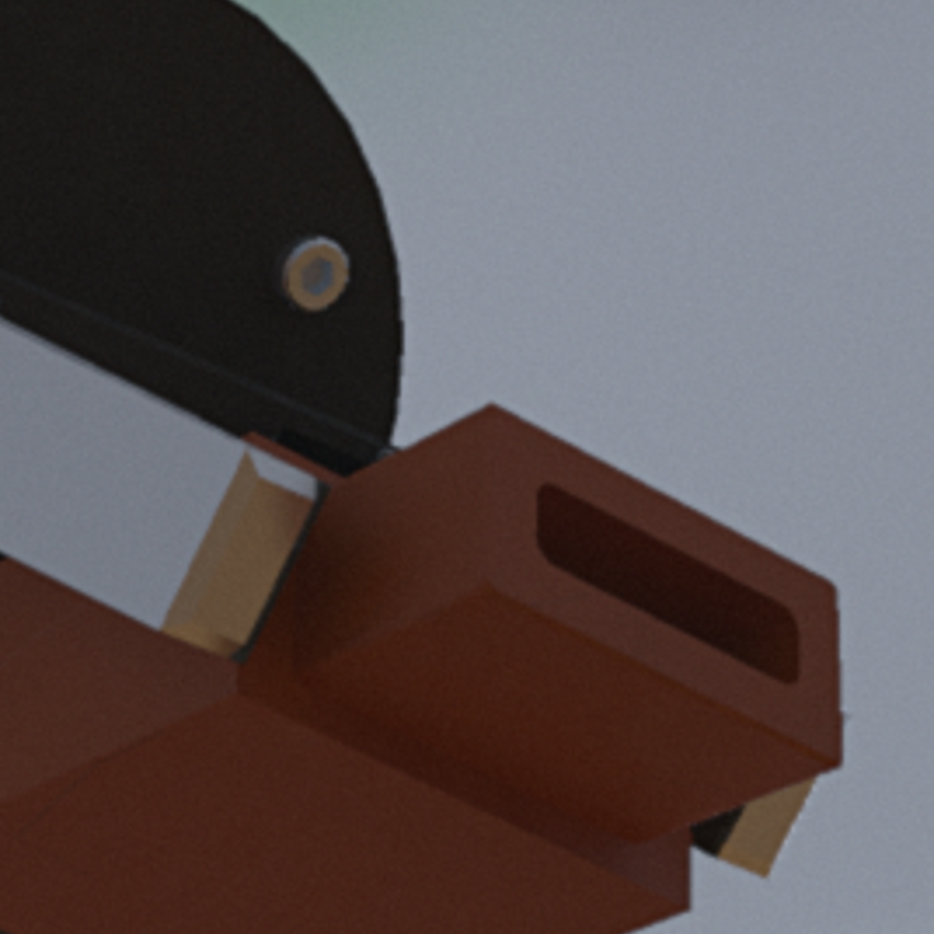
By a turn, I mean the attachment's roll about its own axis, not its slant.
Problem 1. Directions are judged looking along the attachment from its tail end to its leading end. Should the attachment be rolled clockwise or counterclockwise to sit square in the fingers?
clockwise
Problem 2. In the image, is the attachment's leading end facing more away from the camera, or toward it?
toward
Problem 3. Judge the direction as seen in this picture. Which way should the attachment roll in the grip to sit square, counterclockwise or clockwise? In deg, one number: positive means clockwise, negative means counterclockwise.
-4
